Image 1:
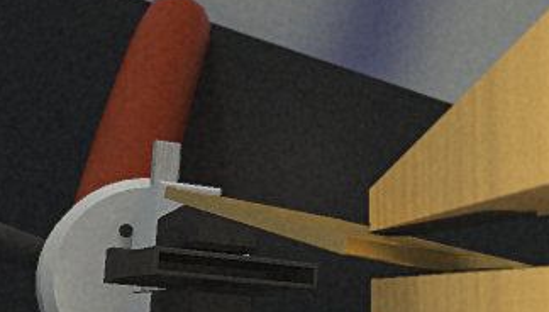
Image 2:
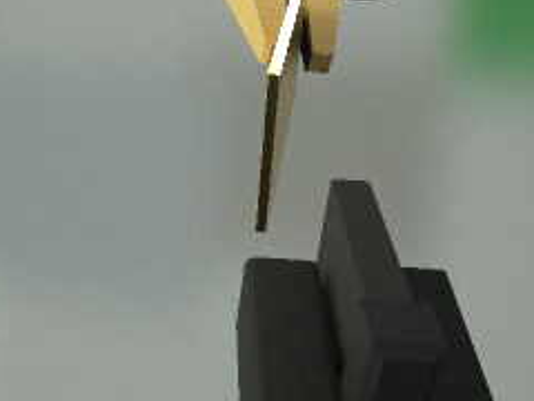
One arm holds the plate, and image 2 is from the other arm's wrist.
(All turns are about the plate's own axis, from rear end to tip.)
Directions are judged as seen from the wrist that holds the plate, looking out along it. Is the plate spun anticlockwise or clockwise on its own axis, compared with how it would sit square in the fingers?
clockwise
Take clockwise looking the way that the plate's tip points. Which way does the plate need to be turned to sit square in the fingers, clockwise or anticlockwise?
anticlockwise
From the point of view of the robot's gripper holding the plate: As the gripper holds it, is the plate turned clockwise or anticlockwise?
clockwise
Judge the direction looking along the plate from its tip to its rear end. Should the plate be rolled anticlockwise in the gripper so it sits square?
no
